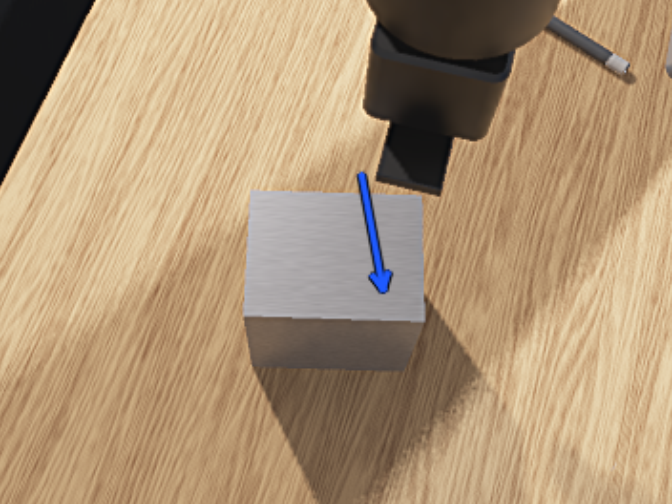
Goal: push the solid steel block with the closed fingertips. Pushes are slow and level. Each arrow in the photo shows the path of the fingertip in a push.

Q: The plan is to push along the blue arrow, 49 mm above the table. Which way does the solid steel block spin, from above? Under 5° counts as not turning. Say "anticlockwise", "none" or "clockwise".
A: clockwise
